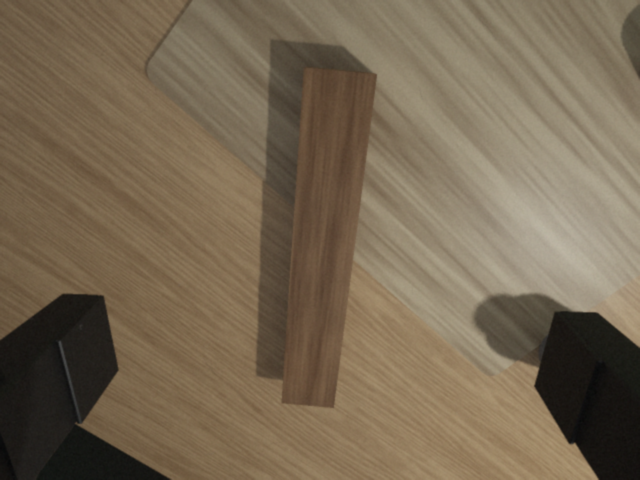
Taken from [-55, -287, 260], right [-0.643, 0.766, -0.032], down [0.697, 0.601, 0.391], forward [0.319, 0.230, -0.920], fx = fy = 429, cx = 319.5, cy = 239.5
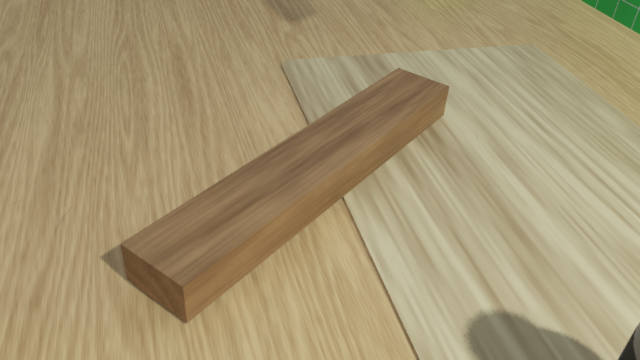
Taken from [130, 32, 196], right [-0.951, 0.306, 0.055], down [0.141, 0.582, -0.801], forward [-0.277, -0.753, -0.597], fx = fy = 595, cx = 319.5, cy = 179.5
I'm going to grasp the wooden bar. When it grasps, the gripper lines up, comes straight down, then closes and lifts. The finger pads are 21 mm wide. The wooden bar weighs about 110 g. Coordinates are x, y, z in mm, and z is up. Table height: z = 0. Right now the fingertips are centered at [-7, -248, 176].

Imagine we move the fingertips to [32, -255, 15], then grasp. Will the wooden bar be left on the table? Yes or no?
No
